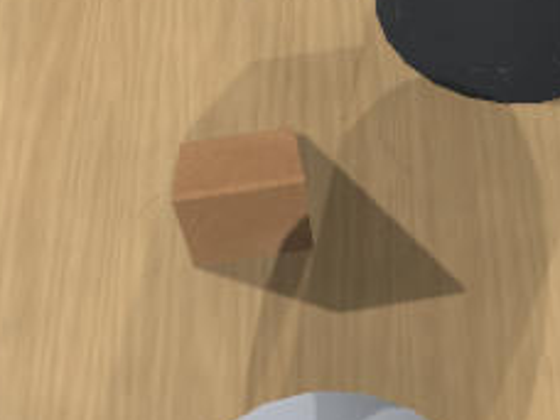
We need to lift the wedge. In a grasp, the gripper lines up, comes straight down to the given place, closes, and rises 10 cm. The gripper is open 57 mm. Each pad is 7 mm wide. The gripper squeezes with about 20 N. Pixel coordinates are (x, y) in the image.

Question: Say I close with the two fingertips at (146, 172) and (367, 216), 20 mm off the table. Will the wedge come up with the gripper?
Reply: Yes
